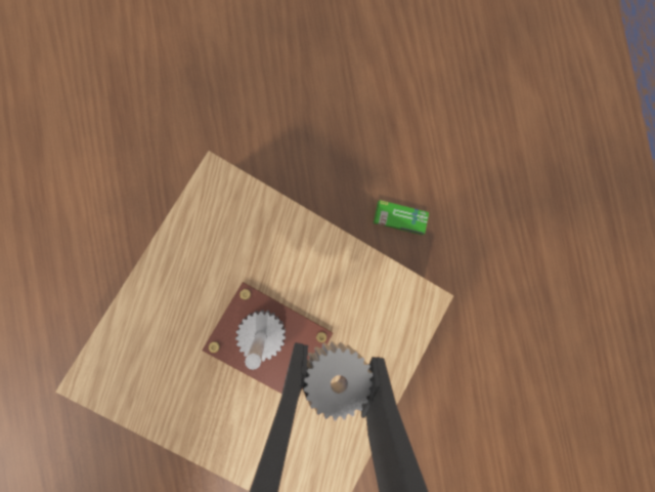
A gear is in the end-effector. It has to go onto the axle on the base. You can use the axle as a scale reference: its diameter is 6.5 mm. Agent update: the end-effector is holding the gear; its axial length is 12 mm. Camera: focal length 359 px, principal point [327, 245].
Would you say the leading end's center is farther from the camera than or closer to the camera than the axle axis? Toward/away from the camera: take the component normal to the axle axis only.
Farther
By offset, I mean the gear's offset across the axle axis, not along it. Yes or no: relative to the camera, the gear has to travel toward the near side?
Yes
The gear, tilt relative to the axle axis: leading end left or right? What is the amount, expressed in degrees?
Left, 4°
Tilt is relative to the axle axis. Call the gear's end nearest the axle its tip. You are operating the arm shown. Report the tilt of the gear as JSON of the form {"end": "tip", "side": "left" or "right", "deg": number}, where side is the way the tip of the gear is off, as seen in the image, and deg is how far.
{"end": "tip", "side": "left", "deg": 4}
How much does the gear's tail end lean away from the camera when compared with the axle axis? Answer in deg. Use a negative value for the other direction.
2
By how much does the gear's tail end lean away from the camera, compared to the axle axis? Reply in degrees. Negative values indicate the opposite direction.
2
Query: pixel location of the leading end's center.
[332, 374]
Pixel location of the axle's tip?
[253, 361]
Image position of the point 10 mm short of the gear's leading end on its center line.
[338, 382]
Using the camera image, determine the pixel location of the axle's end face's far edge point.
[253, 369]
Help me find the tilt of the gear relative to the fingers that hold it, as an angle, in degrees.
33°
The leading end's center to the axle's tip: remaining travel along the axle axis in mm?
4 mm
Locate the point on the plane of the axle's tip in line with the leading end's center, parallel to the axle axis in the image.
[331, 371]
